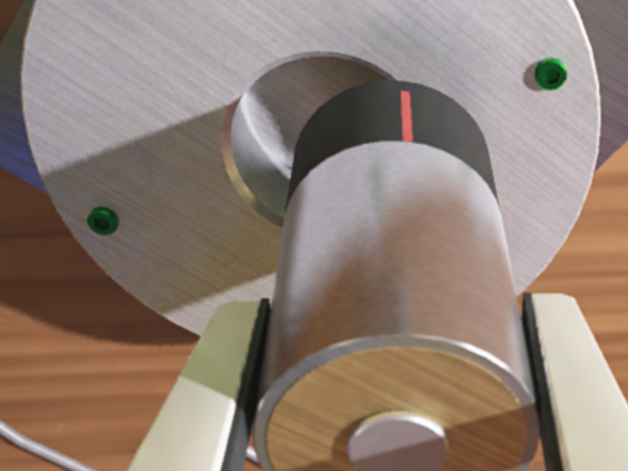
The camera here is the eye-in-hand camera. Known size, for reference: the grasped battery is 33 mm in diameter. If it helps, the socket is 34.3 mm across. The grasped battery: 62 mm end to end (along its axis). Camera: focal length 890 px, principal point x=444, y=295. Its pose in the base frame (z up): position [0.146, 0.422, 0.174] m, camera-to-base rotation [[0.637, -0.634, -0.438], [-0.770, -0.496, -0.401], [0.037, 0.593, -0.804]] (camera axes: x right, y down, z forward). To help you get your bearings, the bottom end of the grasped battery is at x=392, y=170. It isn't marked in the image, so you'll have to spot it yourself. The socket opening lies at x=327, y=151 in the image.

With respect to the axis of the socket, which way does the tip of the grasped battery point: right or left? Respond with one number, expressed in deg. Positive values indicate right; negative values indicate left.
-1
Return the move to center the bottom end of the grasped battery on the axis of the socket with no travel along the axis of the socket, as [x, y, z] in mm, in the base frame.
[-8.6, 8.1, 0.0]
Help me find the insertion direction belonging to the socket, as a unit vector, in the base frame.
[0.00, 0.00, -1.00]
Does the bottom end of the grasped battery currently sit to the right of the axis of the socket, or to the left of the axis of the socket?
right
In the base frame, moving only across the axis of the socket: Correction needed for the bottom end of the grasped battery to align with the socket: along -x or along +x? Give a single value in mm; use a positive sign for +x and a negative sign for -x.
-9
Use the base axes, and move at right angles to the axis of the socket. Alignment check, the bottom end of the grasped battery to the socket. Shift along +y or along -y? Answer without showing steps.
+y
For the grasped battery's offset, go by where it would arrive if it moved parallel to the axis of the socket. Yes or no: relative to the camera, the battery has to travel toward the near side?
No
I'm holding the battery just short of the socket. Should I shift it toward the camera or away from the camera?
I should shift it away from the camera.
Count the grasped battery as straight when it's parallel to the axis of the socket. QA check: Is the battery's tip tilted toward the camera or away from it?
The tip is tilted 2° toward the camera.
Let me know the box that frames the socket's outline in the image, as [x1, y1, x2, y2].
[229, 59, 423, 233]
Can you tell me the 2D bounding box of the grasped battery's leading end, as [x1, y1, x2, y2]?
[293, 79, 489, 249]
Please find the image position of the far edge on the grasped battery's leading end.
x=383, y=249
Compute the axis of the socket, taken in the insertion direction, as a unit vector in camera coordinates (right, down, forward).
[-0.04, -0.59, 0.80]
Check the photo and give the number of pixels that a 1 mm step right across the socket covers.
5.7
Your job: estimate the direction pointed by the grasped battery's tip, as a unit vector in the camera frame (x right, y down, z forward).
[-0.06, -0.62, 0.78]
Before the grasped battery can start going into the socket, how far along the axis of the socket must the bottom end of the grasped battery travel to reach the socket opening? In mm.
10 mm
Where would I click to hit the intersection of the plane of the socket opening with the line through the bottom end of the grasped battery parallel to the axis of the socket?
x=392, y=143
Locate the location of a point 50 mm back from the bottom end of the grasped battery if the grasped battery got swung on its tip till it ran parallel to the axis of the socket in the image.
x=388, y=365
